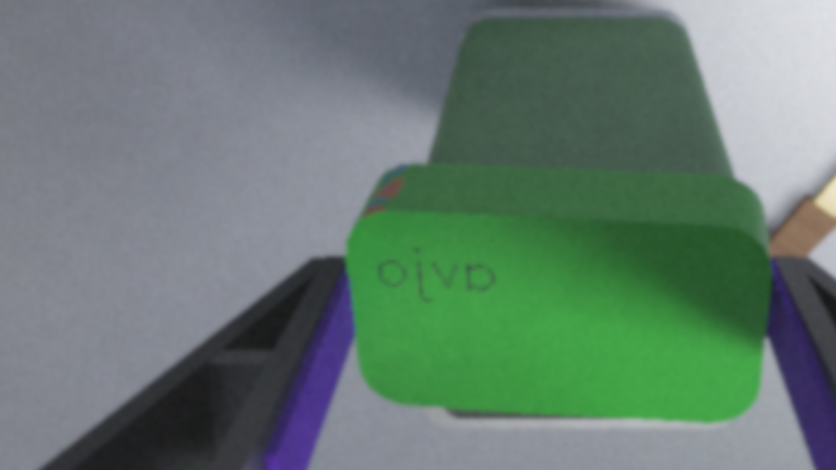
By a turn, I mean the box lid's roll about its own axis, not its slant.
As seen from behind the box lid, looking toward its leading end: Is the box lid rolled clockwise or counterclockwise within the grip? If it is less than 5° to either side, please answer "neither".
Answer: neither
